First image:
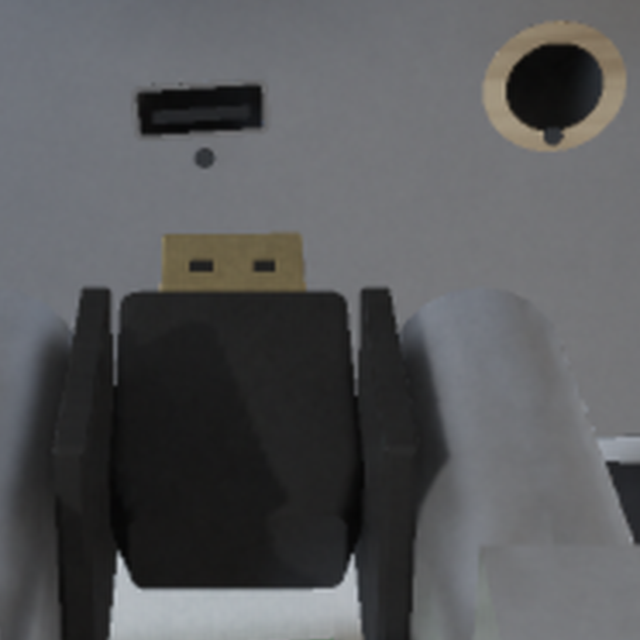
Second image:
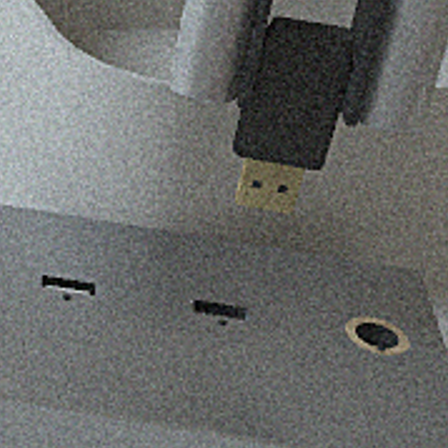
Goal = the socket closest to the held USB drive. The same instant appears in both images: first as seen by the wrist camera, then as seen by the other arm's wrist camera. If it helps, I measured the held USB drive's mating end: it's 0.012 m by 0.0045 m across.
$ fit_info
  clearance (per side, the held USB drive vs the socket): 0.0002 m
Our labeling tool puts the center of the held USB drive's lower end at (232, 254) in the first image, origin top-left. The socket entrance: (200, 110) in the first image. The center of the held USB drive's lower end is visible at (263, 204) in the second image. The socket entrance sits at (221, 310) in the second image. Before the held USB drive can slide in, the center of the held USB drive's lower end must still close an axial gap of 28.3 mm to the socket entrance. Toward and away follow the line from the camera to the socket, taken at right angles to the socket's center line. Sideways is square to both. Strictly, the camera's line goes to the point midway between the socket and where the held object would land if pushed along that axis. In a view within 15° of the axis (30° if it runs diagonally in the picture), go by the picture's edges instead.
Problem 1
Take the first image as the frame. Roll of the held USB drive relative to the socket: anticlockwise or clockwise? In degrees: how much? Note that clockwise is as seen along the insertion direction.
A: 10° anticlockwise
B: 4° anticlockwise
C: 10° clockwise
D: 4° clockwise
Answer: D
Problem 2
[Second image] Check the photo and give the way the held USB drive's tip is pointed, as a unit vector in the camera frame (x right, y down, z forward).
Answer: [-0.09, 0.84, 0.53]
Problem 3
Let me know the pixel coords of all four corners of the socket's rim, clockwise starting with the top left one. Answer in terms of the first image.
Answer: (135, 91), (261, 83), (264, 128), (140, 136)
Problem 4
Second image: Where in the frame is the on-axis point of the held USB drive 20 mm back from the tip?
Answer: (286, 121)
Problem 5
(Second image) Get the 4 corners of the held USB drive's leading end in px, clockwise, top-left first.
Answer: (235, 194), (291, 205), (292, 215), (235, 204)
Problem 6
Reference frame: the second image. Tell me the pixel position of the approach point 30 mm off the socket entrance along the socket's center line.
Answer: (251, 196)
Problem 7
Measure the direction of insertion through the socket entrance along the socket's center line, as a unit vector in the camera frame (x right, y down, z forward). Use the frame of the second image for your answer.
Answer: [-0.09, 0.84, 0.53]
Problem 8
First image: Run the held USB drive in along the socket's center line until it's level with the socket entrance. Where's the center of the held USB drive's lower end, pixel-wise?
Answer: (229, 106)
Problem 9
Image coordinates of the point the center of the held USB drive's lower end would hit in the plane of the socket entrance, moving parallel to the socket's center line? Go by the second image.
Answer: (233, 311)
